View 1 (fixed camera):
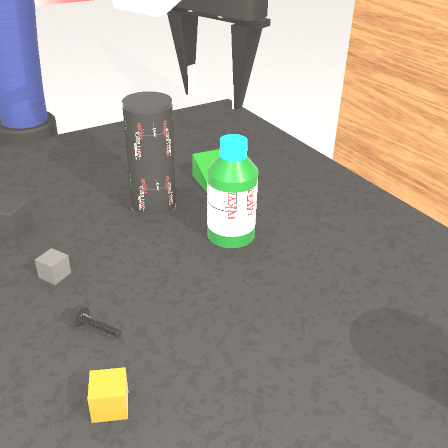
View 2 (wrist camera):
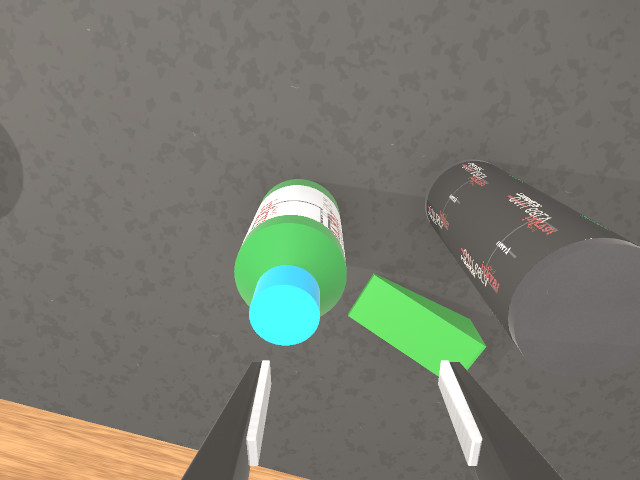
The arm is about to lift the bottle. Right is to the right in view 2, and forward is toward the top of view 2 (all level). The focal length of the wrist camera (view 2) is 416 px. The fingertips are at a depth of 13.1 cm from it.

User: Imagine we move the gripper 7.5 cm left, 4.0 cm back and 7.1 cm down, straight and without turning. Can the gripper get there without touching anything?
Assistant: Yes

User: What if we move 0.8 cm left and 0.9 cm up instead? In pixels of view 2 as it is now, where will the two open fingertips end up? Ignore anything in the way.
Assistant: [241, 392] and [421, 392]

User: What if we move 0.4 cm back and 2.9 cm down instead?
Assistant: [279, 330] and [418, 330]

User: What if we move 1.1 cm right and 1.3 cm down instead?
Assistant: [307, 347] and [462, 347]
